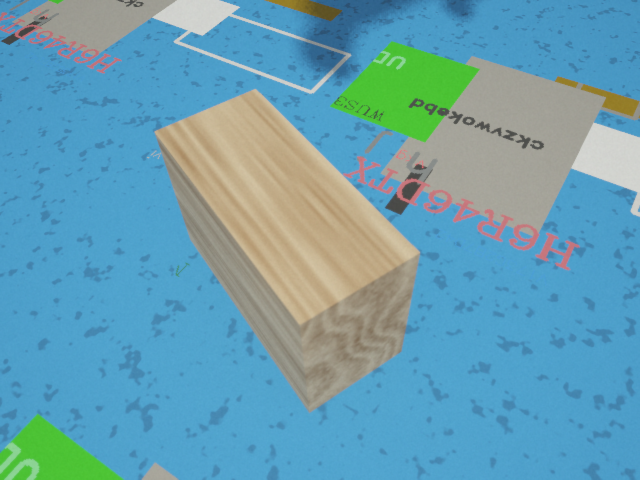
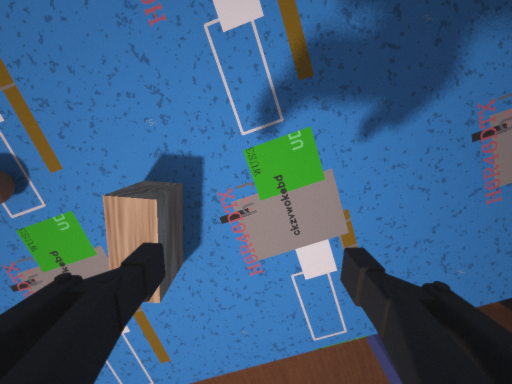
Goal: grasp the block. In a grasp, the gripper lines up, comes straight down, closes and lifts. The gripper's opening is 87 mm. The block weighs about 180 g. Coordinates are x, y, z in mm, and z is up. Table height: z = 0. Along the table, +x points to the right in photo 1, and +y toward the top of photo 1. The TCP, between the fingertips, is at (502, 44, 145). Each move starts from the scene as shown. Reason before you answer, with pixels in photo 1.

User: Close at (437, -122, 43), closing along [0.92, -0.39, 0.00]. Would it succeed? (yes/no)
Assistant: Open fingertips: (132, 350) and (386, 454)
Their height above the table: 43 mm
Way in: clear.
Between the pads: nothing. They close 9 mm to the side of it.
Answer: no

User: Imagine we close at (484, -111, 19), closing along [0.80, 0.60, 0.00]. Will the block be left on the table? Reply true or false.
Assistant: Open fingertips: (295, 472) and (482, 326)
Their height above the table: 19 mm
Way in: clear.
Between the pads: nothing. They close 9 mm to the side of it.
Answer: true

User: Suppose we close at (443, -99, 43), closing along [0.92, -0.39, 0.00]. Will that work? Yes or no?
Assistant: Open fingertips: (164, 291) and (401, 380)
Their height above the table: 43 mm
Way in: clear.
The fingers overlap it by 24 mm from their tips.
They only catch its edge, so the first finger pushes it aside.
Answer: No

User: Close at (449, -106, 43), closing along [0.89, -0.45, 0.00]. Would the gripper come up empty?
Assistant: Open fingertips: (181, 301) and (418, 407)
Their height above the table: 43 mm
Way in: clear.
The fingers overlap it by 24 mm from their tips.
They meet a corner or a slope.
That's too steep for friction to hold.
Answer: Yes.

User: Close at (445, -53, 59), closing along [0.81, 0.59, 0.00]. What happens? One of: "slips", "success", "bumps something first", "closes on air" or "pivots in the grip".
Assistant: Open fingertips: (175, 255) and (377, 145)
Their height above the table: 59 mm
Way in: clear.
The fingers overlap it by 7 mm from their tips.
Width at the pads: 44 mm
Once gripped, the pads press on it head-on.
Weight: about 180 g
Center of mass: (281, 244), 1 mm horizontally from the middle of where it's gripped
The pads can hold that.
Answer: success
